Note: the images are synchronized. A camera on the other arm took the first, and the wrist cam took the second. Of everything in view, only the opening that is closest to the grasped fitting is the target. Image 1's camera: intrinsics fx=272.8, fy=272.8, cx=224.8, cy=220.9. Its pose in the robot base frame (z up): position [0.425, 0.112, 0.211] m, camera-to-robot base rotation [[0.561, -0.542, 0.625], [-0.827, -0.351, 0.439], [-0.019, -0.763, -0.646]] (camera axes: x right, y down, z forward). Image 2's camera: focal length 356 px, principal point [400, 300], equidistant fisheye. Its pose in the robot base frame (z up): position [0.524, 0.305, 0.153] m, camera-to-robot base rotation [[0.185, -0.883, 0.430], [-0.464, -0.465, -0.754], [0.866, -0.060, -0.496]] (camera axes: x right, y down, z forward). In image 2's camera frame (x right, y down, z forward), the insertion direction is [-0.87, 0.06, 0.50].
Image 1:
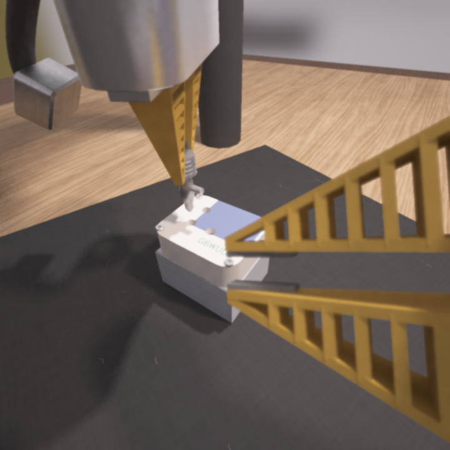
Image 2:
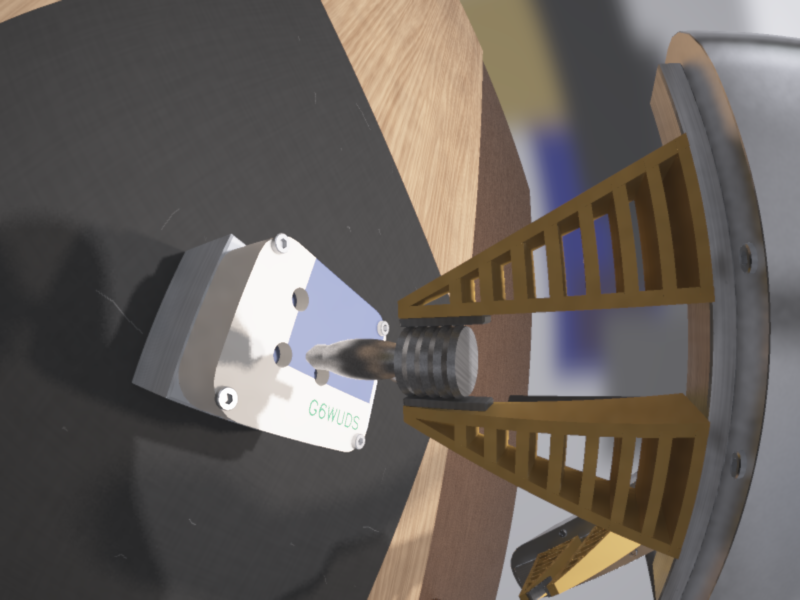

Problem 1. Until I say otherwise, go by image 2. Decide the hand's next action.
It's lined up and straight, so guide it straight in.
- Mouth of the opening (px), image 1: [191, 222]
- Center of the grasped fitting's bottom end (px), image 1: [189, 211]
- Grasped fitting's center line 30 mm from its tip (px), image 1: [185, 178]
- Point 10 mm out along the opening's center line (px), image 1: [190, 212]
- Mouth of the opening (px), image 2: [282, 354]
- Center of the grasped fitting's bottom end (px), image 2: [309, 356]
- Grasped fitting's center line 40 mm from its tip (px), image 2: [432, 361]
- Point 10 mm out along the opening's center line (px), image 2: [304, 356]
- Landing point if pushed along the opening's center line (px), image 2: [282, 354]
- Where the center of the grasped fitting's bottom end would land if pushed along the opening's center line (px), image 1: [191, 222]
